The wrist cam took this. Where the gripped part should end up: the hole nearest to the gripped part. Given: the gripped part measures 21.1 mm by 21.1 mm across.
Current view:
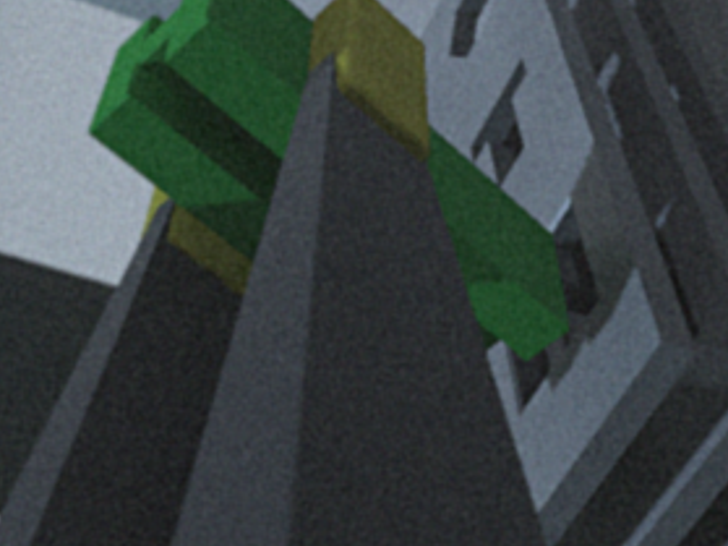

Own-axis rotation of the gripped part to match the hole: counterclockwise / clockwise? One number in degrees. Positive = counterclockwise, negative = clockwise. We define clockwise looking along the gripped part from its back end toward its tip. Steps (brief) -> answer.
Across its tip, its midline runs from (451, 364) to (560, 283)
Matched to the hole, that would run from (451, 364) to (560, 283)
So it's rolled about 0°
=> 0
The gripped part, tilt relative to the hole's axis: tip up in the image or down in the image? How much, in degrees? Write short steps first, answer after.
Tip at (505, 324)
50 mm back along its center line: (234, 98)
If it were straight, that would be at (156, 216)
The difference has a component of 134.4 px up in the image
At about 8.01 px/mm, that's 134.4 / 8.01 = 16.8 mm
Its back end leans asin(16.8 / 50) = 20° that way, so its tip points down in the image
=> down, 20°
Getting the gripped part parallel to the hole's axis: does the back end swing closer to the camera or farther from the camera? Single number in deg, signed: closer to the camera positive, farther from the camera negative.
-9
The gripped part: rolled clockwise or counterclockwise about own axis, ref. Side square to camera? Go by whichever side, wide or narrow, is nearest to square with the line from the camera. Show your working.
Across its tip, its midline runs from (451, 364) to (560, 283)
Square to the camera, that would run from (458, 382) to (551, 268)
So it's rolled about 26° clockwise
=> clockwise
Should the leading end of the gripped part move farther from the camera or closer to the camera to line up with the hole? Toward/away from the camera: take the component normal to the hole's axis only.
farther
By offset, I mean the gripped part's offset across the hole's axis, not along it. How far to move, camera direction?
5.6 mm away from the camera.
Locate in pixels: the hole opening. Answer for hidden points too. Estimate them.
(544, 304)
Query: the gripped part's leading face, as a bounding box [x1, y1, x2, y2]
[449, 241, 566, 413]
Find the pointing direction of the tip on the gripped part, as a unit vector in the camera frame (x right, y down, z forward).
[0.70, 0.62, 0.37]
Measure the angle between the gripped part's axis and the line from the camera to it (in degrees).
60°
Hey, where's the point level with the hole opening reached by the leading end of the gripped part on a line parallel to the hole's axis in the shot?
(551, 339)
